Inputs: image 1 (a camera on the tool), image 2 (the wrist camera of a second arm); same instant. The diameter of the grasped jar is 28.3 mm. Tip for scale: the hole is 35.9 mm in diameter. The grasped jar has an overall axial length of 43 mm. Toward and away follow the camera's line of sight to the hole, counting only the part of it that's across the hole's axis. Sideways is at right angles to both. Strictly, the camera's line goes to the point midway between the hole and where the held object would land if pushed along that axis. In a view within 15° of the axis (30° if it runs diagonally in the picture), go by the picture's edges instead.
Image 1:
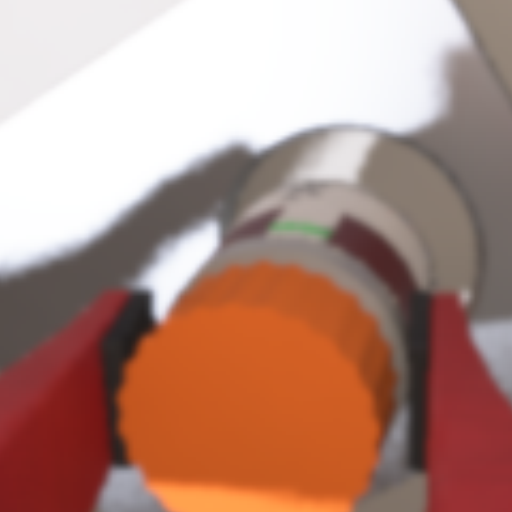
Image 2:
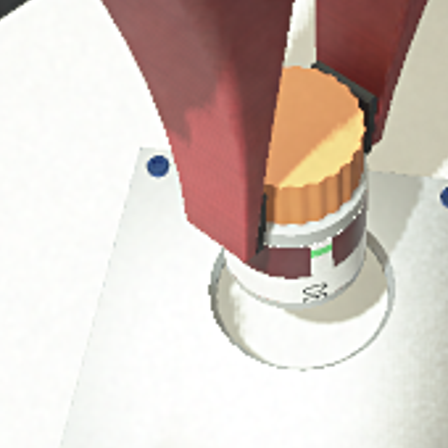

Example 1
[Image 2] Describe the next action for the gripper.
It's lined up and straight, so slide it straight in.
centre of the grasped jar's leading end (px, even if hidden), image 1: [332, 277]
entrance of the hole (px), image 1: [349, 256]
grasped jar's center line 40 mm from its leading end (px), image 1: [254, 415]
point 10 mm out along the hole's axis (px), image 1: [335, 281]
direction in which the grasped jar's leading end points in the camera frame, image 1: [0.16, -0.36, 0.92]
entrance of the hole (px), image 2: [301, 285]
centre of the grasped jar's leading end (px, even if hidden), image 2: [295, 252]
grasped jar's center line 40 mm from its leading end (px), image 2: [288, 134]
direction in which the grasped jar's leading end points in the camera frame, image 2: [0.03, 0.61, 0.79]
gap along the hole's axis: 12.0 mm
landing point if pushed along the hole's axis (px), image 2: [297, 282]
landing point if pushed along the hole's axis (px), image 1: [349, 248]
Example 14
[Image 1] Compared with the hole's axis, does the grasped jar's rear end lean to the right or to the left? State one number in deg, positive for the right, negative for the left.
0
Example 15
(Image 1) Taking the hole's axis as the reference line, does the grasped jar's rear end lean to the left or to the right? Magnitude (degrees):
0°
